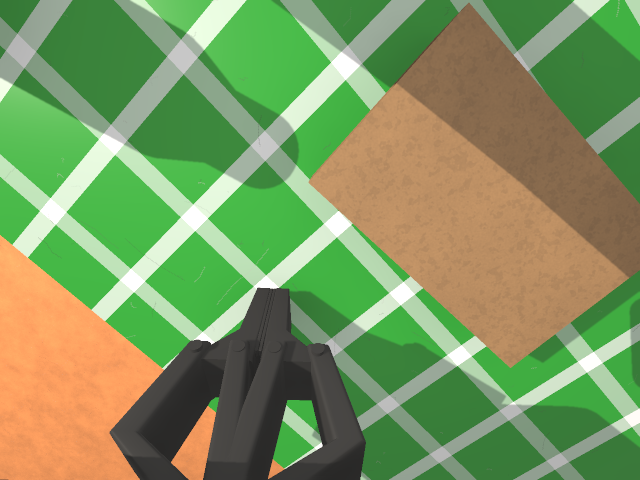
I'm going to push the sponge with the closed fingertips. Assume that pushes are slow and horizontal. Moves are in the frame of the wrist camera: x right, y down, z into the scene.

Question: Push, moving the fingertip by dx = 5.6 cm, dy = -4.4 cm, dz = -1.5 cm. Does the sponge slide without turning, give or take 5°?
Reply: No

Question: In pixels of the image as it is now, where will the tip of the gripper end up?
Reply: [403, 207]

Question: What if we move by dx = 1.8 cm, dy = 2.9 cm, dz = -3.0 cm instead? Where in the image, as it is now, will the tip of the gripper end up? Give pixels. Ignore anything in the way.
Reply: [311, 403]

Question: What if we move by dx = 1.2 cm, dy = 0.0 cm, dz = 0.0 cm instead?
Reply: [301, 306]

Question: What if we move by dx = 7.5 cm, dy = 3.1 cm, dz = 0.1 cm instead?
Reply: [436, 373]

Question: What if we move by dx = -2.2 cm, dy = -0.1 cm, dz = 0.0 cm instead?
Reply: [226, 303]
